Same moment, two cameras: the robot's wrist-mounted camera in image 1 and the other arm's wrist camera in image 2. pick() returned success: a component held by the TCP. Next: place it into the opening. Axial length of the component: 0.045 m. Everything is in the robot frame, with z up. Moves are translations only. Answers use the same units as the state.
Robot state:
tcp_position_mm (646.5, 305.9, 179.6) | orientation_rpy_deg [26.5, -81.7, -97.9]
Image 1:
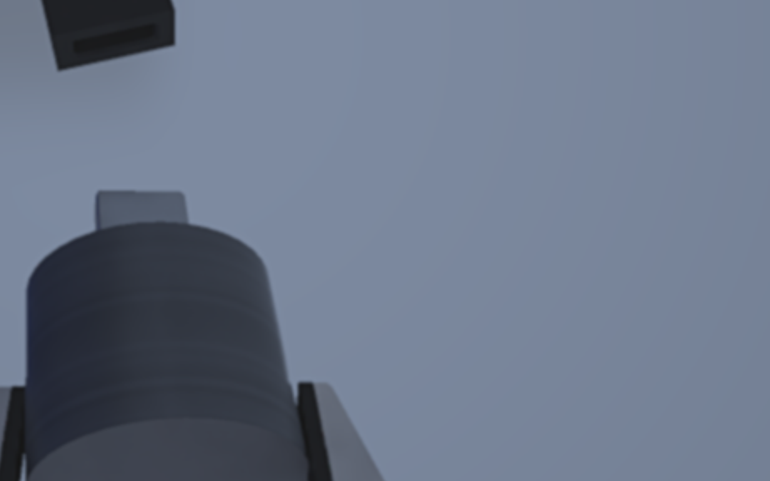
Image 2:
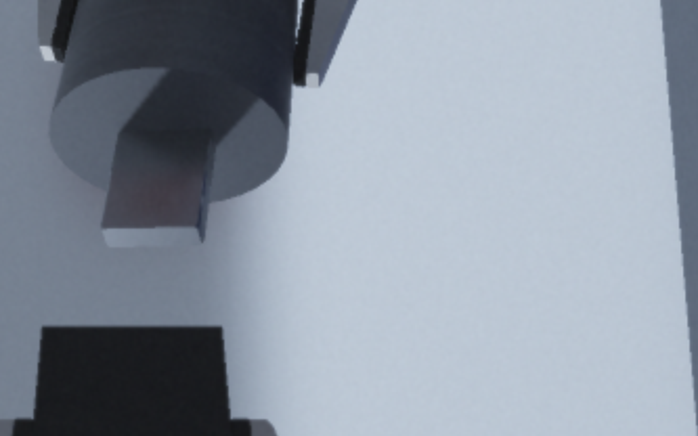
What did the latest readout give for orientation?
[26.5, -81.7, -97.9]
